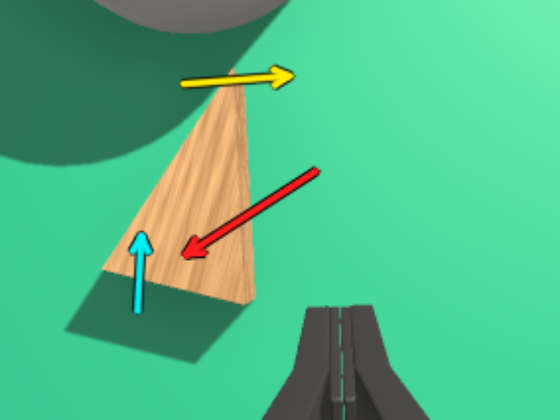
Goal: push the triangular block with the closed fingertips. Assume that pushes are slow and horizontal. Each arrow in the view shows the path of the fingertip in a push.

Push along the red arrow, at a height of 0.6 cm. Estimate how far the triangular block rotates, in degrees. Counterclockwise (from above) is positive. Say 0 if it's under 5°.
-28

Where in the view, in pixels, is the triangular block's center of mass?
(202, 213)

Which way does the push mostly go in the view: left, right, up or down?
left

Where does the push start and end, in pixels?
From (315, 171) to (186, 254)
